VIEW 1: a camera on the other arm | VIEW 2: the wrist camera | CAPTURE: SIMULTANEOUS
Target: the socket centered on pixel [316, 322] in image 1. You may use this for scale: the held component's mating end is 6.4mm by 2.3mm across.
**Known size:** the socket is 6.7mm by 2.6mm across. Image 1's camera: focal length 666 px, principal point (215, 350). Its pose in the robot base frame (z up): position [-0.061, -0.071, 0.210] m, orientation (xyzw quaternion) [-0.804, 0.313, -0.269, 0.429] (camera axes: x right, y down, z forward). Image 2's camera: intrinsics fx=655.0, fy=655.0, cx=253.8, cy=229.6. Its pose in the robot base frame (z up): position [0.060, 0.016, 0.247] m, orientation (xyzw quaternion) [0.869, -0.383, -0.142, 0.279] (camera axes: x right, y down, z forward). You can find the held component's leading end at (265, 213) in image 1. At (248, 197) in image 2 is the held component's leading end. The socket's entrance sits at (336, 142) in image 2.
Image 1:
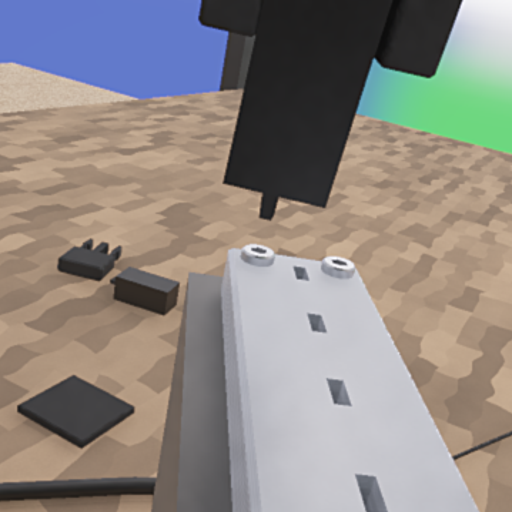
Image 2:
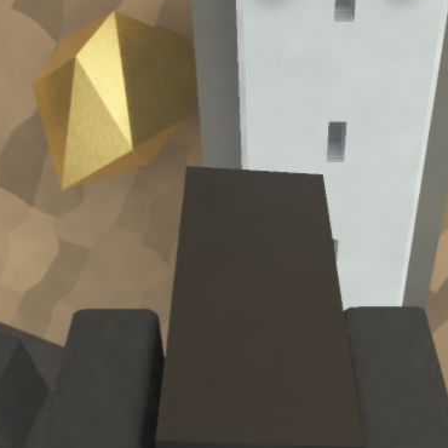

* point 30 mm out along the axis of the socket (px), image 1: (365, 144)
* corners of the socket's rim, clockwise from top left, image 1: (306, 312), (321, 315), (327, 333), (312, 331)
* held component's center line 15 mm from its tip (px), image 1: (291, 118)
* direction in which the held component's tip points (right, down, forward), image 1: [-0.21, 0.80, 0.56]
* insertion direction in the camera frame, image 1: [-0.16, 0.86, 0.49]
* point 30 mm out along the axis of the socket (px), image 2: (355, 274)
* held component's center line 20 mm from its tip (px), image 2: (249, 319)
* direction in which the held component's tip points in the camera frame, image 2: [-0.01, -0.66, 0.75]
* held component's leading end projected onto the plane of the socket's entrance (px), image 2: (253, 133)
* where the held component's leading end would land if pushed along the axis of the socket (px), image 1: (245, 308)
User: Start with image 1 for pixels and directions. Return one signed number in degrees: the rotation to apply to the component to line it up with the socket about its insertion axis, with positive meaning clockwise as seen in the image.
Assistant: -6
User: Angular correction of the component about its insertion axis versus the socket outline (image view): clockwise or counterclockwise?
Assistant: counterclockwise
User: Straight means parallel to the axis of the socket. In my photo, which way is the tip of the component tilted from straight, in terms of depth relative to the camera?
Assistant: Away from the camera
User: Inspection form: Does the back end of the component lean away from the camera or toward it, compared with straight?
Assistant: The back end leans 4° toward the camera.
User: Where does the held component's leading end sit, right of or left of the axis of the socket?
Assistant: left
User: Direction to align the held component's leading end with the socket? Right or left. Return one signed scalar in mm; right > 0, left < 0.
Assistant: +12.3
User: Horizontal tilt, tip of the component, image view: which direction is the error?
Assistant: Left
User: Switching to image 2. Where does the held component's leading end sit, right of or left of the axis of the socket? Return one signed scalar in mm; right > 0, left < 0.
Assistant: -12.1
